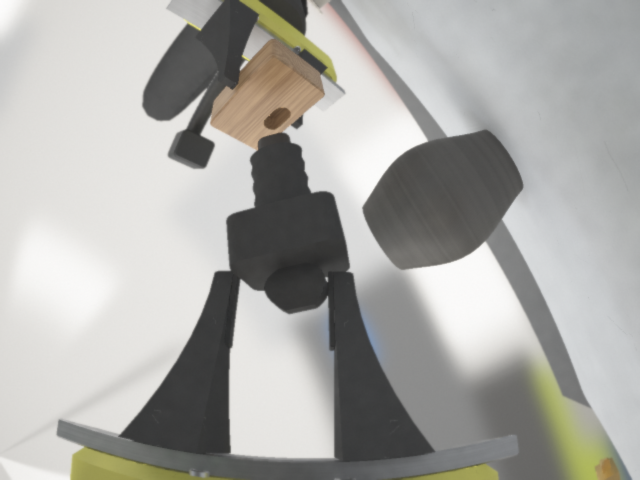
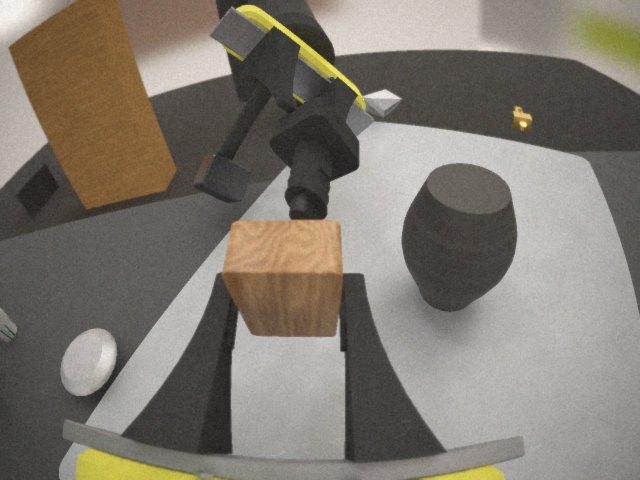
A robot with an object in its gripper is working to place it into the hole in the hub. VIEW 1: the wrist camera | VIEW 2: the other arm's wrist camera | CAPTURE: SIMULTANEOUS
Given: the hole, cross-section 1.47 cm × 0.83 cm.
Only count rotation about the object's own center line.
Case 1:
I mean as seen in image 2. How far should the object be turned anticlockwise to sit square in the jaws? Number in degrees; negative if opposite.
9
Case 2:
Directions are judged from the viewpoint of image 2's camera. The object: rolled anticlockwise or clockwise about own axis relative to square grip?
clockwise
